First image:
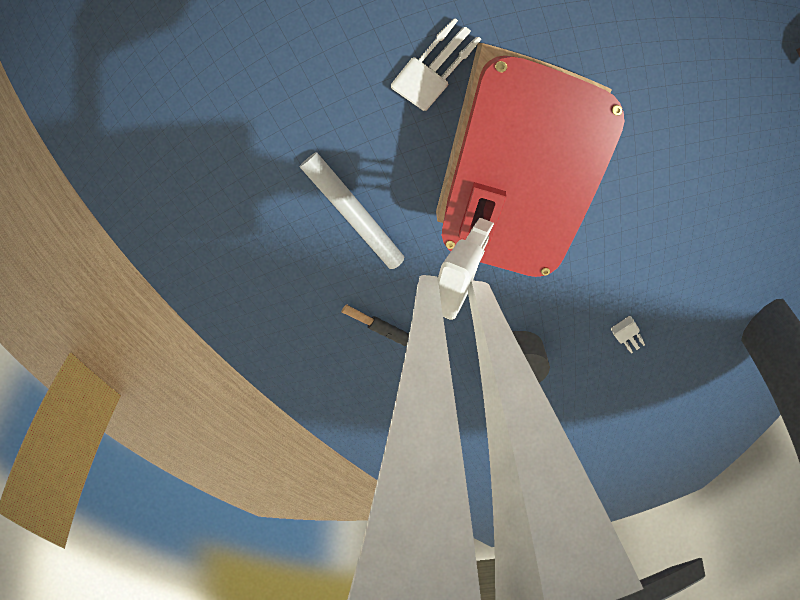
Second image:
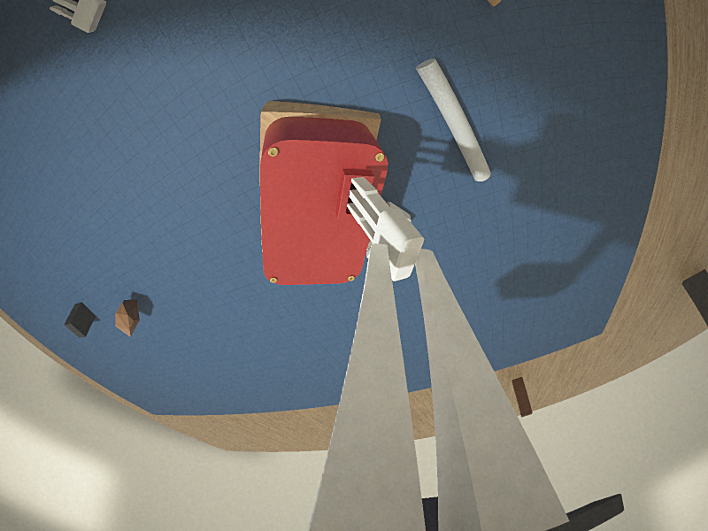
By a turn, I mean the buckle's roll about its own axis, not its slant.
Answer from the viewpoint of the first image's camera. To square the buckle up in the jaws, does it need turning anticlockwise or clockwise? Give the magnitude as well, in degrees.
anticlockwise, 1 degree
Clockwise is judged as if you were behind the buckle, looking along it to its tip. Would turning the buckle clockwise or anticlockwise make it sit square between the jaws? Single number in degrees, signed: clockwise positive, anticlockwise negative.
-1
